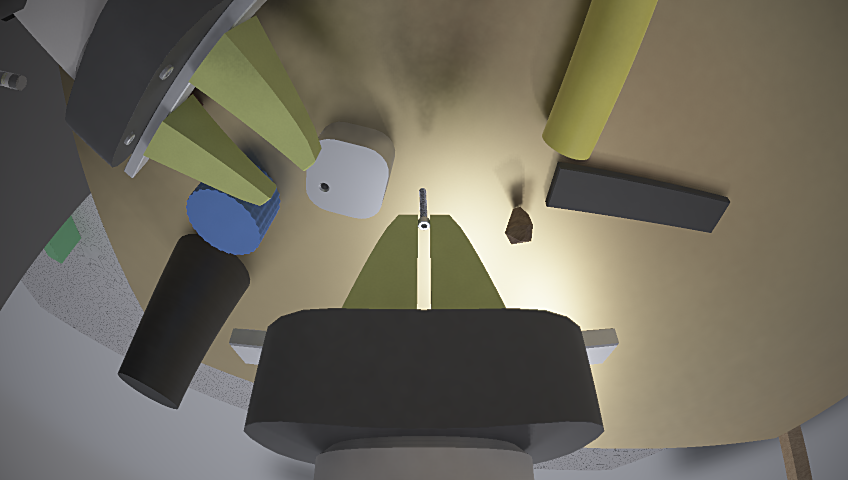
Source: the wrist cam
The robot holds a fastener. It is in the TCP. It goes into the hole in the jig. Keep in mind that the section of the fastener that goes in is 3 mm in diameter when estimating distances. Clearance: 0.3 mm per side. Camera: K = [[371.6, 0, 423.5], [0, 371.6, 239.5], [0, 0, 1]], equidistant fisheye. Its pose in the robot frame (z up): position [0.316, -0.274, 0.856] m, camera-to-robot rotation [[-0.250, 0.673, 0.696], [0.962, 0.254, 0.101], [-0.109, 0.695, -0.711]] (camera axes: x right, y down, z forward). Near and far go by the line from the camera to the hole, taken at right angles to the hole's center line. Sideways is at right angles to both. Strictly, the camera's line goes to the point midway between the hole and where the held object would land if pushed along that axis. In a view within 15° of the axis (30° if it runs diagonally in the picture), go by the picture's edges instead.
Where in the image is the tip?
(422, 190)

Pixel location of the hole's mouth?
(324, 187)

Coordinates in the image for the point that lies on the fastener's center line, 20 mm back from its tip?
(423, 221)

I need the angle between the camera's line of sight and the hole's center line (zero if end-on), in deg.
42°

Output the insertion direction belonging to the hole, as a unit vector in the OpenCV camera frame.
[0.11, -0.69, 0.71]

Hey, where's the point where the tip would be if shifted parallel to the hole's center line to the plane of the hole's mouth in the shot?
(423, 188)

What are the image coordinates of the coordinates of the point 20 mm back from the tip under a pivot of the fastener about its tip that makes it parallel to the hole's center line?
(416, 222)

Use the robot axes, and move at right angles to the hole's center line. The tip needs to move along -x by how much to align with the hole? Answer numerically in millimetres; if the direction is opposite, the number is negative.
-13.2

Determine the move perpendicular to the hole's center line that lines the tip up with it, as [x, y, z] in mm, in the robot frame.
[13.2, -41.9, 0.0]

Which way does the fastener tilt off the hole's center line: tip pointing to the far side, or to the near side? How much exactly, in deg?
far side, 4°

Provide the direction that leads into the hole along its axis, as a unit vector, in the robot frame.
[0.00, 0.00, -1.00]

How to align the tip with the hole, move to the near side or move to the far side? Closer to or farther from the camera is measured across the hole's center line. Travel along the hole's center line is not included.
far side

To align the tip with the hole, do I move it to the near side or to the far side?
far side

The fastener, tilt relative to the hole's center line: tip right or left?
left

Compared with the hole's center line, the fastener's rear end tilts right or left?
right

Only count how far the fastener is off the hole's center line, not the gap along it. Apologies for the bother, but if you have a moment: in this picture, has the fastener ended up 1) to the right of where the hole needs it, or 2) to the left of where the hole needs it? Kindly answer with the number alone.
1

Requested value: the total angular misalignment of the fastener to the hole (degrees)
8°
